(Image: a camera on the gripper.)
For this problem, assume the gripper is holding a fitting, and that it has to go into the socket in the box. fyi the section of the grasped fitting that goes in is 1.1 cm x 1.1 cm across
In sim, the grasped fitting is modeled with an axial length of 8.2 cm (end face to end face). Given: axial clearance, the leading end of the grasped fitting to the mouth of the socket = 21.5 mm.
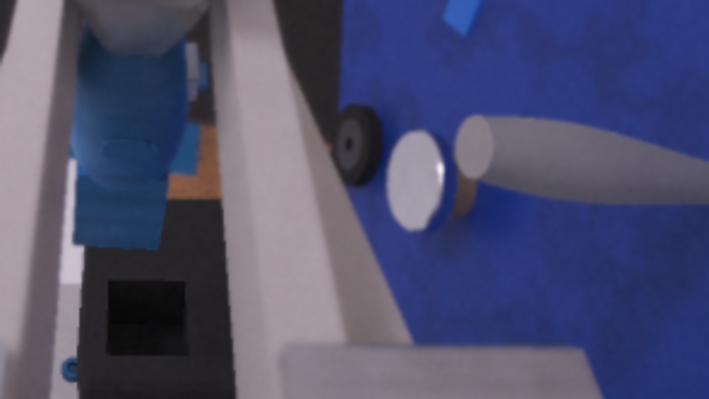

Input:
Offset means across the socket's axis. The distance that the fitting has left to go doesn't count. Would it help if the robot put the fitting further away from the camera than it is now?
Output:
No

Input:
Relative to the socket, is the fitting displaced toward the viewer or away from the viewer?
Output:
Away from the viewer

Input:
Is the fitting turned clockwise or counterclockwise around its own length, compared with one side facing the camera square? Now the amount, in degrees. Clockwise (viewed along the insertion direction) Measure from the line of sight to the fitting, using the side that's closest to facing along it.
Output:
counterclockwise, 4 degrees

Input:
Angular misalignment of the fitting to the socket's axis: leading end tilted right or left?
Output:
left

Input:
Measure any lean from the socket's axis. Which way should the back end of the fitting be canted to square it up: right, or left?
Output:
It should be canted left.

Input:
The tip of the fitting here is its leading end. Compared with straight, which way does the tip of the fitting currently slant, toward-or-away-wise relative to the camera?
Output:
Away from the camera

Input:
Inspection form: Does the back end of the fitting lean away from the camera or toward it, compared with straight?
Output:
The back end leans 3° toward the camera.

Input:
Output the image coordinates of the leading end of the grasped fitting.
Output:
[116, 212]

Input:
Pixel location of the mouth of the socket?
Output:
[147, 316]

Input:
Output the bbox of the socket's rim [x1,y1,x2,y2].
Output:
[105, 280, 188, 355]

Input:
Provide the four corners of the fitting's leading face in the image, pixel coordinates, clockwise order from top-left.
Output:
[79, 176], [155, 180], [155, 249], [74, 245]

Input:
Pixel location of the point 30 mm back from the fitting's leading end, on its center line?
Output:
[132, 59]

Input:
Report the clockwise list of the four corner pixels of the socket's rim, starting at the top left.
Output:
[108, 280], [186, 280], [188, 355], [105, 355]

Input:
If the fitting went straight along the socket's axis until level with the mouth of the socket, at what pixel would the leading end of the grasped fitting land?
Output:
[118, 300]
